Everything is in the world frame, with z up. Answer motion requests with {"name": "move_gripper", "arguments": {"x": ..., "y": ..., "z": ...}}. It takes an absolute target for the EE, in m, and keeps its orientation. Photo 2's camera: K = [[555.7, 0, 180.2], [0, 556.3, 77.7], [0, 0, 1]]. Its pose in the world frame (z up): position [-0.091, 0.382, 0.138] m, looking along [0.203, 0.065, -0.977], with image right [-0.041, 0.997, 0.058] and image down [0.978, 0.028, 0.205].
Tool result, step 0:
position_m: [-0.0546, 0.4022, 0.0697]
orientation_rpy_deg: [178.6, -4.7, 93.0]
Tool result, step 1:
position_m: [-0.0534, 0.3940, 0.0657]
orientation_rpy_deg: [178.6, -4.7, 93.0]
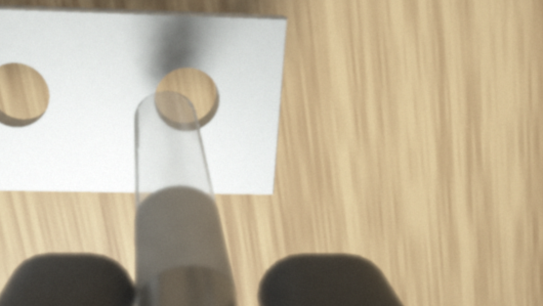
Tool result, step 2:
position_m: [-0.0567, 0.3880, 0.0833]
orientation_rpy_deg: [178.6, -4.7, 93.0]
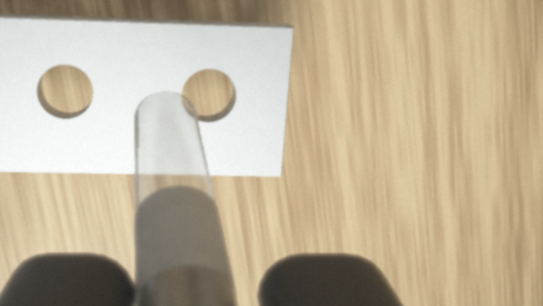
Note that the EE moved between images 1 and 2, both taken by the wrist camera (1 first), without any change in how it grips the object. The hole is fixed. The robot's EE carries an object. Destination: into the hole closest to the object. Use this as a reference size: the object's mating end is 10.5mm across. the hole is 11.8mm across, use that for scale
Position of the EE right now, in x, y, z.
[-0.0567, 0.3880, 0.0833]

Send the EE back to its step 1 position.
{"name": "move_gripper", "arguments": {"x": -0.0534, "y": 0.3940, "z": 0.0657}}
